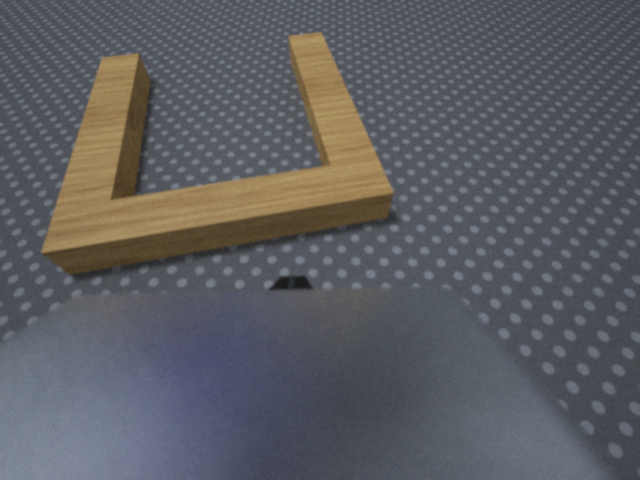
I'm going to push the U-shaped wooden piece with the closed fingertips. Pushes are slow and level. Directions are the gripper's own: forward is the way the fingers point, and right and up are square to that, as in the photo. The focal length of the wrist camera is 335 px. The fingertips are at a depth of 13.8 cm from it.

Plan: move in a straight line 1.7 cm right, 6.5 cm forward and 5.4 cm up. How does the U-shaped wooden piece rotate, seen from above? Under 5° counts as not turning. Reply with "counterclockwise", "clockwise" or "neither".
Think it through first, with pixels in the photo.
The push goes from [293, 284] to [327, 146].
In the photo, it goes mostly up.
The center of mass is at [225, 144].
The push's line passes right of the center of mass.
Pushing up, right of the center of mass, turns it counterclockwise.
Answer: counterclockwise

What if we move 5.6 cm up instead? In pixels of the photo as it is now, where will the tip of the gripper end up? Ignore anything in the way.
[286, 142]

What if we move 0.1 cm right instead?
[297, 284]

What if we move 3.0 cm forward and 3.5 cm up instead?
[294, 190]
